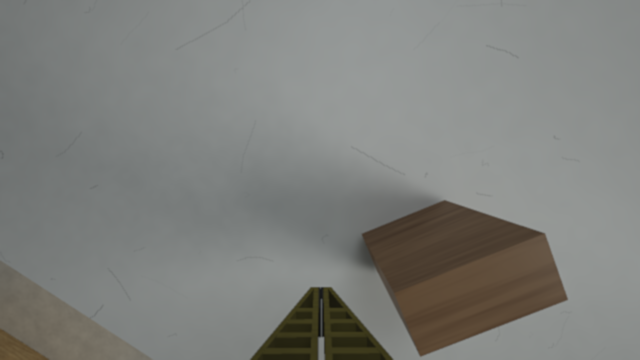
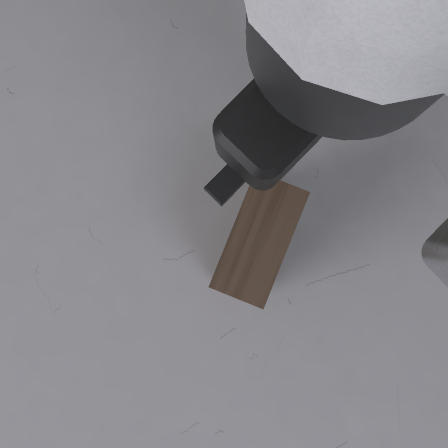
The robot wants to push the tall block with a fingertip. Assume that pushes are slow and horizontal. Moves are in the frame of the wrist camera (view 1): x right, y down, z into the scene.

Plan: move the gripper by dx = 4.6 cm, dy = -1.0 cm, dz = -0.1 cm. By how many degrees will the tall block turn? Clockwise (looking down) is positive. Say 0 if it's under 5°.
-14

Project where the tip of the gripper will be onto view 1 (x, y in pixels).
[419, 279]

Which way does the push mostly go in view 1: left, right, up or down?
right

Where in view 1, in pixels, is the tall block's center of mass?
[435, 257]

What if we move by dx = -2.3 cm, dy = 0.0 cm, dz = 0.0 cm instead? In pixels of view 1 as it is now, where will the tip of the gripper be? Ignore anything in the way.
[271, 300]

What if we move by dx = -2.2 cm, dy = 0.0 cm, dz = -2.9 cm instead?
[258, 342]
